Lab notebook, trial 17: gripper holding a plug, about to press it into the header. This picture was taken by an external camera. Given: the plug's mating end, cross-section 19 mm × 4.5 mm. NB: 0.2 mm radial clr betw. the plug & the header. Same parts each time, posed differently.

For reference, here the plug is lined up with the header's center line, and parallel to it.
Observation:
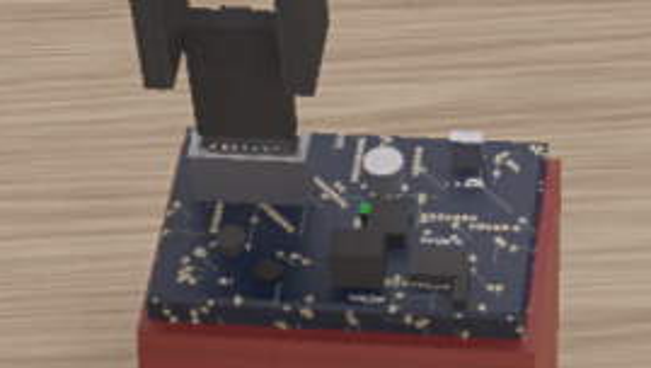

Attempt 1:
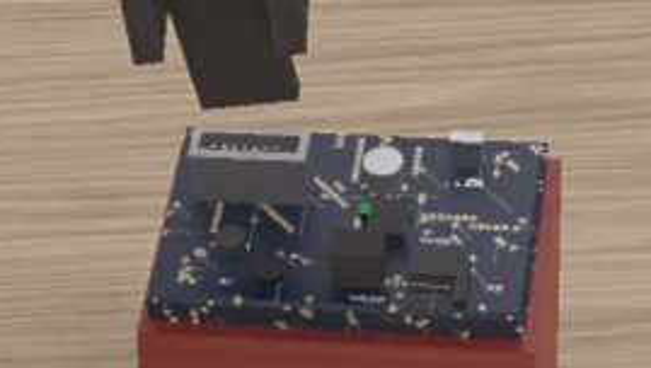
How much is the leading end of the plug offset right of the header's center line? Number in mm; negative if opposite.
1.5
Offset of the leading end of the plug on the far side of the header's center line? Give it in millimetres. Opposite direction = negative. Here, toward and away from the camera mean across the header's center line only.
1.0
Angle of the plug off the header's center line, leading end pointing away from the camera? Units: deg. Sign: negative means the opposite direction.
-2
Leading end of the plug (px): (251, 98)
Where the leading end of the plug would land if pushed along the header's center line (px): (256, 137)
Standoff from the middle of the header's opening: 9.9 mm

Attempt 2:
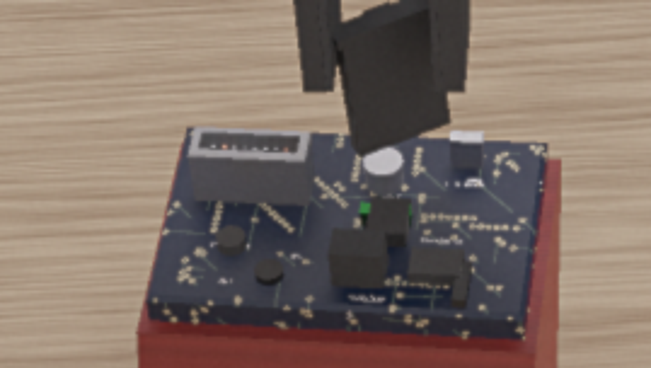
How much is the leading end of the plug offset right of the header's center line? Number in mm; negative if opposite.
28.8
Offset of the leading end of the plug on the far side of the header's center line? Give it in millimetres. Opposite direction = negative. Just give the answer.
-7.6
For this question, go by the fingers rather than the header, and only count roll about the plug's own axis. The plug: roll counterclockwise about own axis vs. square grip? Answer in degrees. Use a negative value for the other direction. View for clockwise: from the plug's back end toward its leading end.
28
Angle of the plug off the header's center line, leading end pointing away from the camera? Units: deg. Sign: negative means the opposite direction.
-4
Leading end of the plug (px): (401, 135)
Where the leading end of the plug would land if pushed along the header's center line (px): (403, 154)
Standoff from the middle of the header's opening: 4.9 mm

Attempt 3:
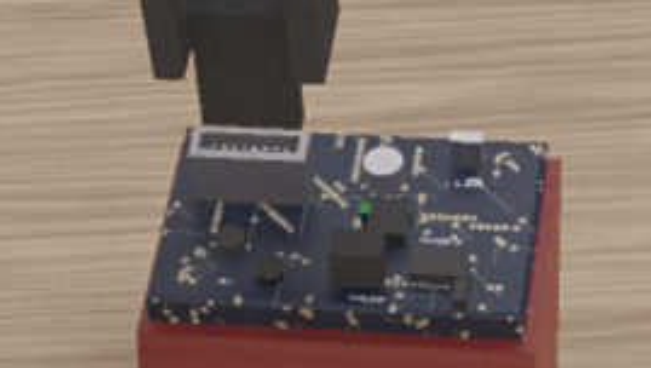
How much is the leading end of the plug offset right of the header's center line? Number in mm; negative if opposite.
1.3
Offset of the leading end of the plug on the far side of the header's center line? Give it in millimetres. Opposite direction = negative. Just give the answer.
-5.7
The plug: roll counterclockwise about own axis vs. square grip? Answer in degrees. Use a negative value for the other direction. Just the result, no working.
0
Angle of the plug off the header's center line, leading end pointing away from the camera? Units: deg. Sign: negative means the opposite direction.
0
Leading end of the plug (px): (253, 121)
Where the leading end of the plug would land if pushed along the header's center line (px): (258, 161)
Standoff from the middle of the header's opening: 10.4 mm

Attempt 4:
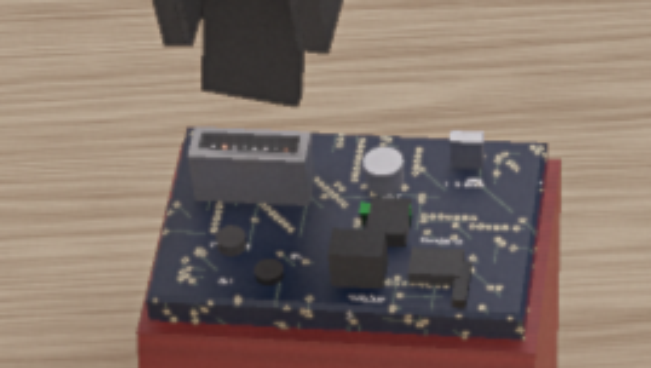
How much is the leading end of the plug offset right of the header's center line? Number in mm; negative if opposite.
1.7
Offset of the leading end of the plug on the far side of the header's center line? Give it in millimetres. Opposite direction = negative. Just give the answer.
3.7
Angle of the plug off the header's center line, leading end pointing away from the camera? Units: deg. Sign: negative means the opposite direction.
-5
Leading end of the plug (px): (251, 94)
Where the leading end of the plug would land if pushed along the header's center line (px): (256, 127)
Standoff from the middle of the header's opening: 8.6 mm

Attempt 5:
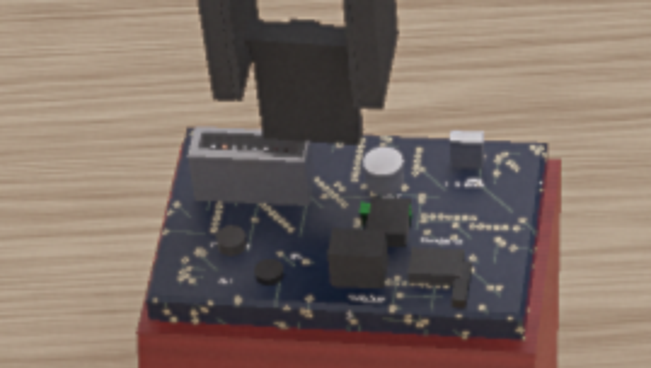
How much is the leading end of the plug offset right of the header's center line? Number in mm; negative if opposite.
12.3
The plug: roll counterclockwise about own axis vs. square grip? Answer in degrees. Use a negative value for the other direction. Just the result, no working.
0
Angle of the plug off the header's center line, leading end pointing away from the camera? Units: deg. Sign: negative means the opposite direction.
6
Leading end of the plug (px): (313, 134)
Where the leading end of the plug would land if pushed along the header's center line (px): (313, 137)
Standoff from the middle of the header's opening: 0.9 mm

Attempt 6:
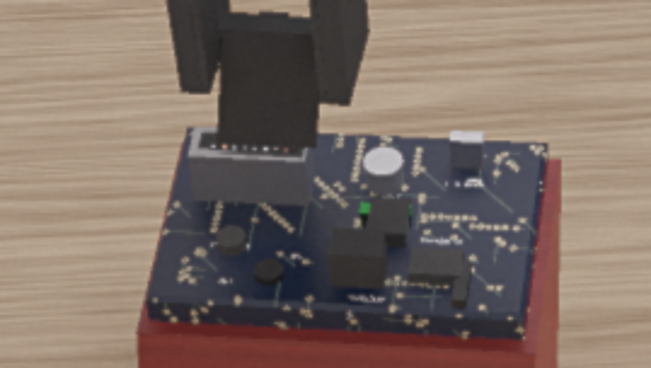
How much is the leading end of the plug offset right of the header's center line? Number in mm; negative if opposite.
3.4
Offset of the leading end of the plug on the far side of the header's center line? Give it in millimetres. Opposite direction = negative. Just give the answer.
-1.4
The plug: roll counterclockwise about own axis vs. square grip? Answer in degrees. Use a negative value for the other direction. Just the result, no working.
10
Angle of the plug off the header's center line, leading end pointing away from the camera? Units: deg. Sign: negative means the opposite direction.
-1
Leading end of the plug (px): (266, 138)
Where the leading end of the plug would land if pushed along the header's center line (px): (267, 145)
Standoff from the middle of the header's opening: 1.7 mm

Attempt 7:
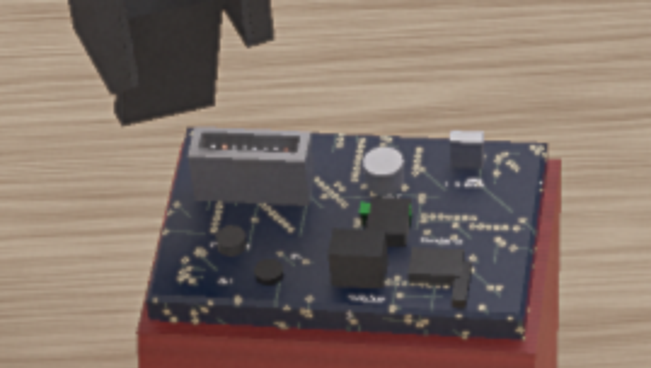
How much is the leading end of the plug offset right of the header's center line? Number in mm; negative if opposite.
-14.9
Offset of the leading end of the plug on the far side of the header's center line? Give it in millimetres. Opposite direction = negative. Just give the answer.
3.4
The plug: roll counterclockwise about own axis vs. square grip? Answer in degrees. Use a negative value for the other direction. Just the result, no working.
0
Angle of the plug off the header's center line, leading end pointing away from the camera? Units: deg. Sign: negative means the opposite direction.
3
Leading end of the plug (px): (164, 109)
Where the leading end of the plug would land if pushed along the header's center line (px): (169, 141)
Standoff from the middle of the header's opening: 8.0 mm
